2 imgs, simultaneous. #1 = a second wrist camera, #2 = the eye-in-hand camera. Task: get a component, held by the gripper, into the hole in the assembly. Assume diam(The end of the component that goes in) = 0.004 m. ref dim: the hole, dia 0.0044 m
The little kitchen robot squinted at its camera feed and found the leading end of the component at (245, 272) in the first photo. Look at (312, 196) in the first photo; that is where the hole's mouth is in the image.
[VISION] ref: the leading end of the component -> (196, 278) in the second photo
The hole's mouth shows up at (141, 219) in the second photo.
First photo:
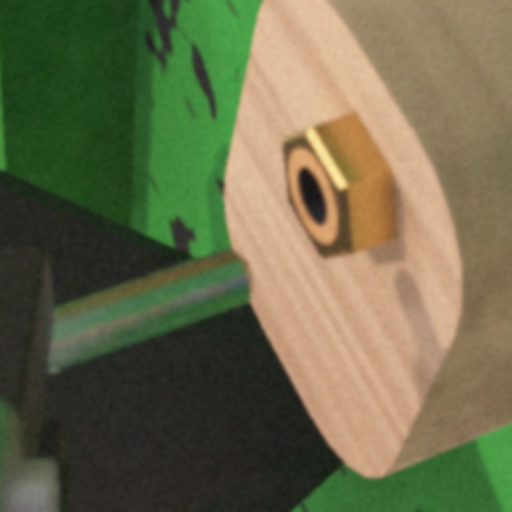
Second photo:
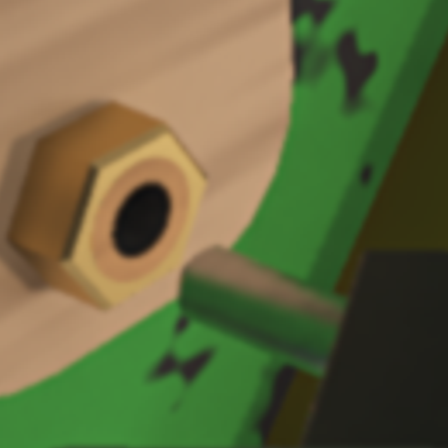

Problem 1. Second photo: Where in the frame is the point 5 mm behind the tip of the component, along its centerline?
(276, 313)
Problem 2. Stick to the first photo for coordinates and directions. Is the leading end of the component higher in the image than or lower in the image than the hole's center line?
Lower
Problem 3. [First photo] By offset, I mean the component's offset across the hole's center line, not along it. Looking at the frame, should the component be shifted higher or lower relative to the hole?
Higher
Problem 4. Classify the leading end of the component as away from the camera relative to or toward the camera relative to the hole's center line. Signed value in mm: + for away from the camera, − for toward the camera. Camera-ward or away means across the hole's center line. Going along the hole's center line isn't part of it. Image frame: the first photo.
-0.8
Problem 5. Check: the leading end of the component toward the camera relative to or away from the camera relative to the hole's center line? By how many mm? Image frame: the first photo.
Toward, 0.8 mm
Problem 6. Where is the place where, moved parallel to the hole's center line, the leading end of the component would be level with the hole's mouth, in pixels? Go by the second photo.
(91, 233)
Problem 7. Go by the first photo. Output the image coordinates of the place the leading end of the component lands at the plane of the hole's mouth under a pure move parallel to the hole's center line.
(333, 241)
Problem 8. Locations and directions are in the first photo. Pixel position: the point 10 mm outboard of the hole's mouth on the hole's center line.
(182, 240)
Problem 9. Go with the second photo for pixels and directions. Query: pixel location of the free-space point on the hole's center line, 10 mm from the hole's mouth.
(294, 284)
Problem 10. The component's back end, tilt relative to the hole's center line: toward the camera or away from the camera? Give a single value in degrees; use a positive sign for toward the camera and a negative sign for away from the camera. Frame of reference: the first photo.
0.0
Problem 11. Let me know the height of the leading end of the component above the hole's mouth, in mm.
6.8 mm
